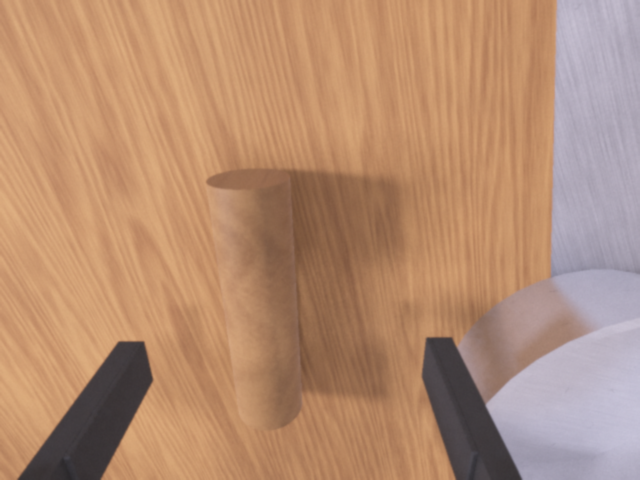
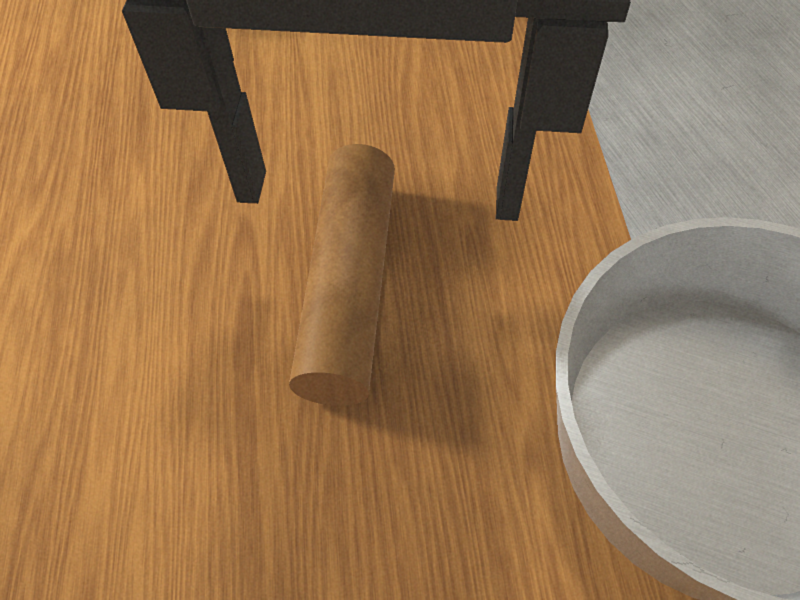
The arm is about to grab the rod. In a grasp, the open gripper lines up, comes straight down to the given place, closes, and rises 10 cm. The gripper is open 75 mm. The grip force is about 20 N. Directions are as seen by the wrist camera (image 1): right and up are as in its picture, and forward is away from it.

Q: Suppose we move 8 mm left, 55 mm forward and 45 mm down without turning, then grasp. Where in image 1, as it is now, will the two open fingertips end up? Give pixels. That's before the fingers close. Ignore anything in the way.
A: (188, 429) and (369, 426)

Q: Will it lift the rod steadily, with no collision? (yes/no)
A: no

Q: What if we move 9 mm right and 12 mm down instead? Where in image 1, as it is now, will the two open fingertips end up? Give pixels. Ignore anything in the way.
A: (183, 403) and (457, 400)
